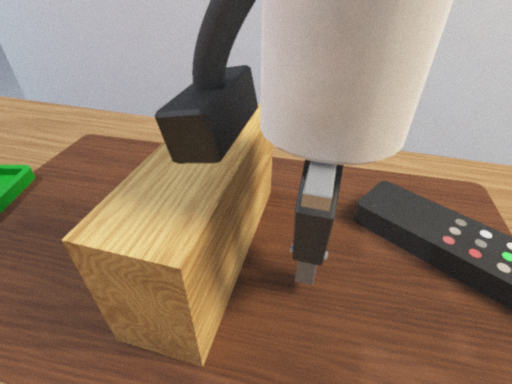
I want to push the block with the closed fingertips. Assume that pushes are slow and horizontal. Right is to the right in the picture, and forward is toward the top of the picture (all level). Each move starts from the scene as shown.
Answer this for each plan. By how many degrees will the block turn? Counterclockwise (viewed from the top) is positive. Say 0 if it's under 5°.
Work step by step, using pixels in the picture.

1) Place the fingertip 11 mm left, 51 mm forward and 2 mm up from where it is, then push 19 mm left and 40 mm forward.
Center of mass: (206, 206)
Path: (282, 215) to (256, 182)
Looking along the push, its line passes 56 mm right of the center of mass.
Pushing on the right turns it counterclockwise.
Answer: 12

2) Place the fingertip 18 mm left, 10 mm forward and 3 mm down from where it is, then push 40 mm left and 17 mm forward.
Center of mass: (206, 206)
Path: (275, 263) to (216, 243)
Looking along the push, its line passes 1 mm left of the center of mass.
That leaves almost no lever to turn it.
Answer: 0

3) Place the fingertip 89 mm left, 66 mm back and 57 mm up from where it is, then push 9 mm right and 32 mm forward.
Center of mass: (206, 206)
Path: (85, 327) to (140, 254)
The line of the push goes through the center of mass.
That leaves almost no lever to turn it.
Answer: 0
